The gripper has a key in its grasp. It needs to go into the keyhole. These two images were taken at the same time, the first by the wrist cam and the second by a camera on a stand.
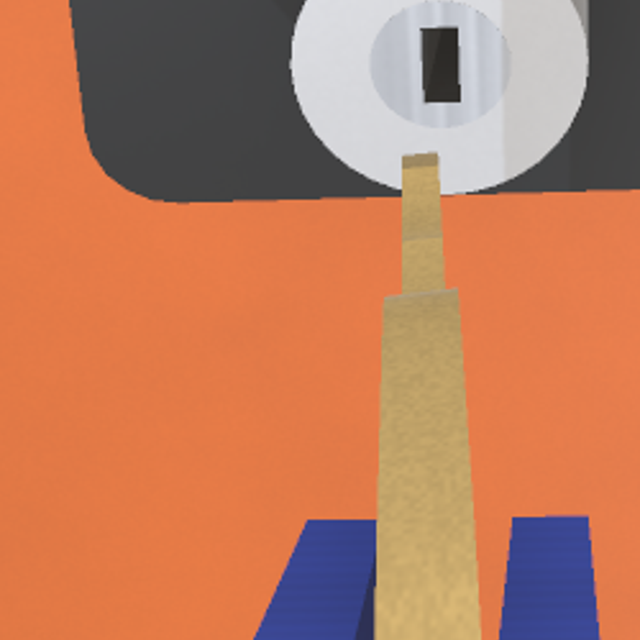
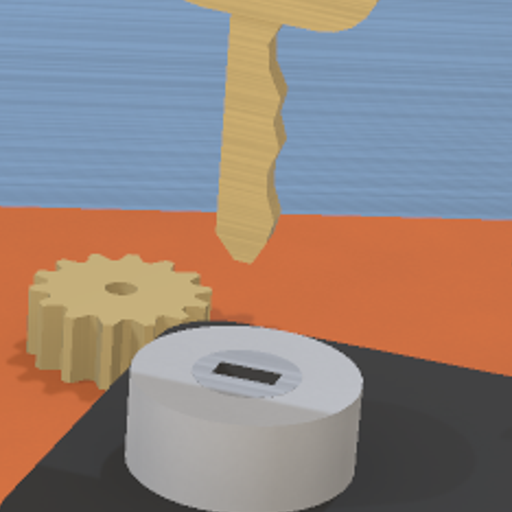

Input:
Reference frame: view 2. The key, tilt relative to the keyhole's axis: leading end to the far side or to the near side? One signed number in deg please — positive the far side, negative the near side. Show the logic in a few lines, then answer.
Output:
If it were straight, the key would be seen about 68° from end-on
It's seen about 59° from end-on
Its back end leans 68 - 59 = 9° to the near side, so its leading end points to the far side
So: 9
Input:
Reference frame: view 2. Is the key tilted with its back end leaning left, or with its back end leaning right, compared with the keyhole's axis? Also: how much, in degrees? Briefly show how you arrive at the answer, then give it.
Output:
Leading end at (246, 256)
30 mm back along its center line: (264, 20)
If it were straight, that would be at (266, 6)
The difference has a component of 0.3 px left
At about 9.12 px/mm, that's 0.3 / 9.12 = 0.0 mm
Its back end leans asin(0.0 / 30) = 0° that way
So: 0°
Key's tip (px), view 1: (420, 165)
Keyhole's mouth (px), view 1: (440, 65)
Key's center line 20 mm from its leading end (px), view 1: (424, 323)
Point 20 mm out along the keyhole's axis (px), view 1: (411, 191)
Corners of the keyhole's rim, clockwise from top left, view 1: (420, 27), (458, 26), (460, 101), (423, 102)
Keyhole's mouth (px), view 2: (247, 373)
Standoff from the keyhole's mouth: 14.7 mm
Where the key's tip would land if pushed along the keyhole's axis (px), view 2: (237, 371)
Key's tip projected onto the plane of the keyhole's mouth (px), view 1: (441, 76)
